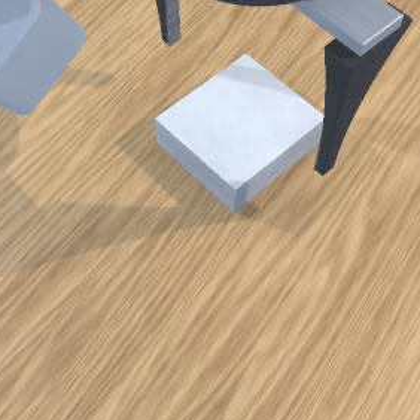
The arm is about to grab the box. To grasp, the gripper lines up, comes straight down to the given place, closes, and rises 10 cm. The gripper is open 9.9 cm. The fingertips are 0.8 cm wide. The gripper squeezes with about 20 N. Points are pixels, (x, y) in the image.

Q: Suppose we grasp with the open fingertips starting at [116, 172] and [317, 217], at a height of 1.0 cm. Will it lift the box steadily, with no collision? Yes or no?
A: No
